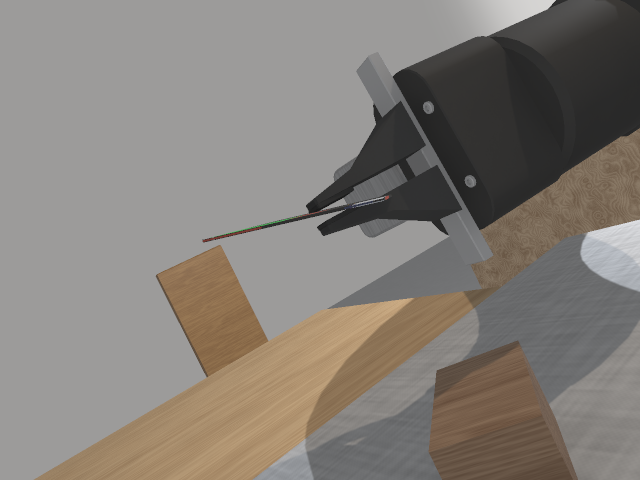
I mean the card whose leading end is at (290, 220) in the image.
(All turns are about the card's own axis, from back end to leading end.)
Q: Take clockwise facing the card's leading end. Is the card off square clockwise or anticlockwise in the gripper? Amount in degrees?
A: Clockwise, 17°
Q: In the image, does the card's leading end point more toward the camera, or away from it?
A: Toward
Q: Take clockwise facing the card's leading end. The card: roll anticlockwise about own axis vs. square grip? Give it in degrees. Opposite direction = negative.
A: -17
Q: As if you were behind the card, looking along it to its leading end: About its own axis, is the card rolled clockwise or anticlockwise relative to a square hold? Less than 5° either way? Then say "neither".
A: Anticlockwise
